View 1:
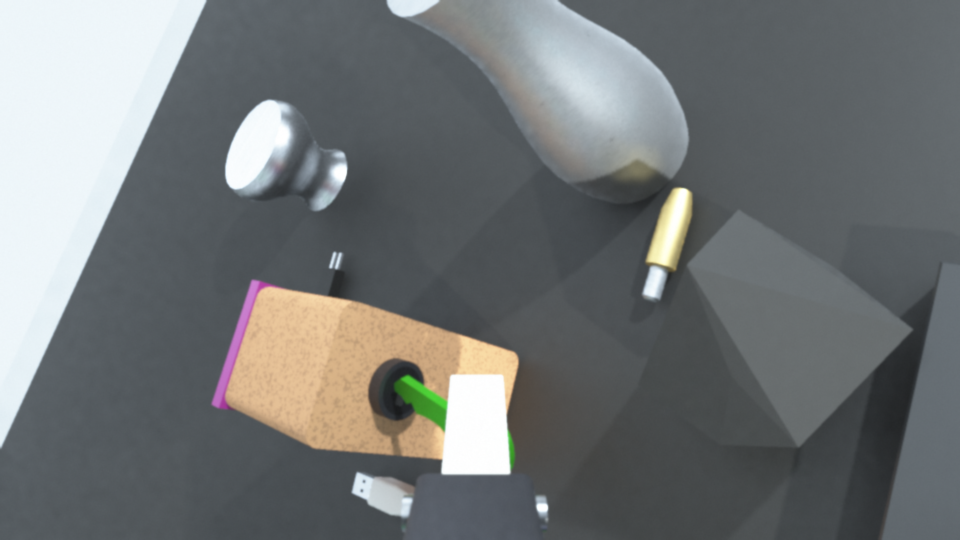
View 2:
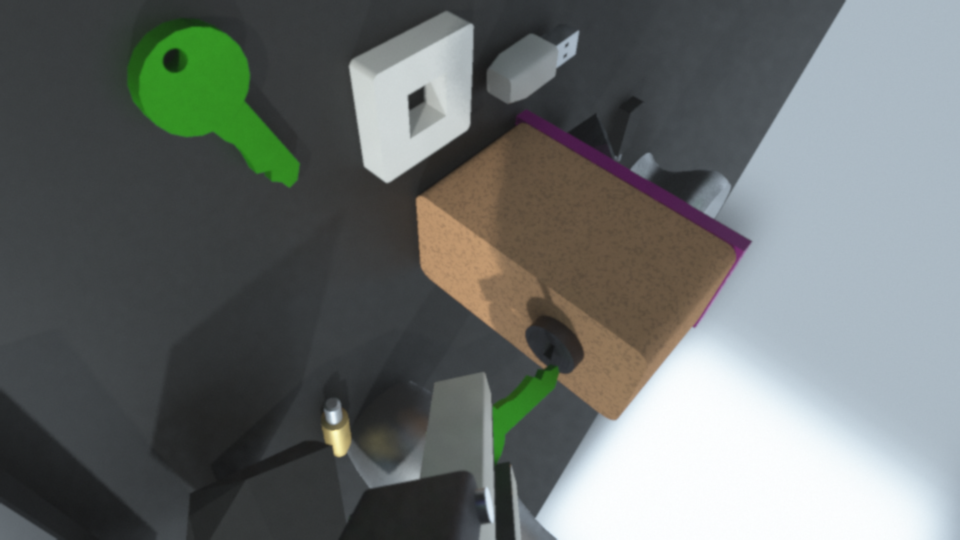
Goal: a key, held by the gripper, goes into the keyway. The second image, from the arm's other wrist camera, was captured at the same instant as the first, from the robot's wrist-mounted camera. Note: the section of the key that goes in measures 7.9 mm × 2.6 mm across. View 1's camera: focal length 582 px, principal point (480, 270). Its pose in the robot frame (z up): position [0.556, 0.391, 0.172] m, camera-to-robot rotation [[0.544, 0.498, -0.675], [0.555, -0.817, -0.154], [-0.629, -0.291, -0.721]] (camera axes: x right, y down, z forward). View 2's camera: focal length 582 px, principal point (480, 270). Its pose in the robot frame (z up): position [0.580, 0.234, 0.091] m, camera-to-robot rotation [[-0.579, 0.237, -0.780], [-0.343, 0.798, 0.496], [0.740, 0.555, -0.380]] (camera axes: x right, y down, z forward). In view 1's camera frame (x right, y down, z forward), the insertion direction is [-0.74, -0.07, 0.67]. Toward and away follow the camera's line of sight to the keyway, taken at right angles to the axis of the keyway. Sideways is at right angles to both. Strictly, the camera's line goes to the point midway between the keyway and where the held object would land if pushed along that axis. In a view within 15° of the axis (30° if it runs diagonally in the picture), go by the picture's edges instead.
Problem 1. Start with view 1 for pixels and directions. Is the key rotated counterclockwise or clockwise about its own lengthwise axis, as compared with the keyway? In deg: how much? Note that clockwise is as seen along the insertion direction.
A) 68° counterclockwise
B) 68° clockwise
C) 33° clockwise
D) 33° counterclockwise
D
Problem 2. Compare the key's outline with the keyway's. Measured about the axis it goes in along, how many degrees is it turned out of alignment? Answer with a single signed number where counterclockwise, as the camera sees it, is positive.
+33 degrees
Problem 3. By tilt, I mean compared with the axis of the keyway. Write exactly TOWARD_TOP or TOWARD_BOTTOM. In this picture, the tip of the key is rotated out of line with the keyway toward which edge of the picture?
TOWARD_TOP
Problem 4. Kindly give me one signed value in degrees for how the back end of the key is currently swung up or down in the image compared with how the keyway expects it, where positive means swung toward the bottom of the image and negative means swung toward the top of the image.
+12°
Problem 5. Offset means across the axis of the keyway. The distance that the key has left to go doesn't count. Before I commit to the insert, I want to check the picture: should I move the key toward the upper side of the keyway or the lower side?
Move it toward the lower side in the picture.
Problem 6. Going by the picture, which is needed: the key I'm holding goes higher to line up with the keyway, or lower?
lower
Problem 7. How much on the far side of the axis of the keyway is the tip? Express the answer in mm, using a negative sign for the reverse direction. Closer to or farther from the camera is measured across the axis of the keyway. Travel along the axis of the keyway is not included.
-4
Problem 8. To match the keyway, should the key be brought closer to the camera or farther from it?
Farther
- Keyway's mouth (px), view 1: (402, 390)
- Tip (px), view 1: (398, 385)
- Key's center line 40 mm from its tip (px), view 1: (501, 455)
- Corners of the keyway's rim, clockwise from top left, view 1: (402, 375), (409, 377), (402, 405), (394, 404)
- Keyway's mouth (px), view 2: (548, 350)
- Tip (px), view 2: (554, 368)
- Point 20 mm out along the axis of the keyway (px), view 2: (501, 399)
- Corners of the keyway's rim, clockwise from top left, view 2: (546, 339), (555, 346), (550, 360), (542, 354)
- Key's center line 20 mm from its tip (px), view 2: (508, 410)
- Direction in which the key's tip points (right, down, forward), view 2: [0.67, -0.43, 0.61]
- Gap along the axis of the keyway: 3 mm
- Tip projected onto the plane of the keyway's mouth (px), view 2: (560, 362)
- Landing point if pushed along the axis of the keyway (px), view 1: (392, 383)
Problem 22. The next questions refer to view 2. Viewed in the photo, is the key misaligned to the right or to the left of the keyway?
Right
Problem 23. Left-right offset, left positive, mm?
-5 mm
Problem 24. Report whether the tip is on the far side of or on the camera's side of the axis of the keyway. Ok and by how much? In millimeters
0 mm
